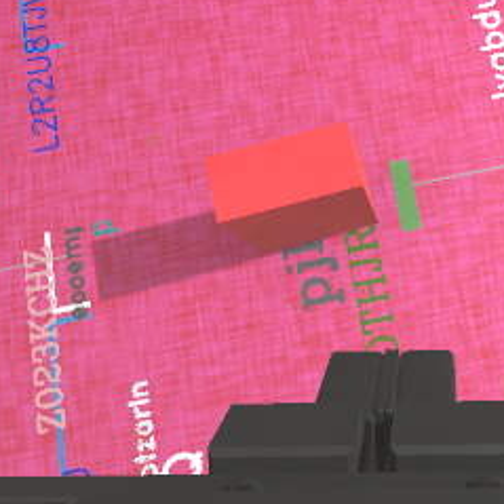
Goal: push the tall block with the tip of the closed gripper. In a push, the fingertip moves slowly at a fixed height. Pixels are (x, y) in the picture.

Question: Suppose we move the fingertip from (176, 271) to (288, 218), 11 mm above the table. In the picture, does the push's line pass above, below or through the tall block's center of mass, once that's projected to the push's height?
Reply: Through it

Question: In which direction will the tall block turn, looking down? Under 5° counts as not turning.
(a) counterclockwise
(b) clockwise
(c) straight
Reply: c
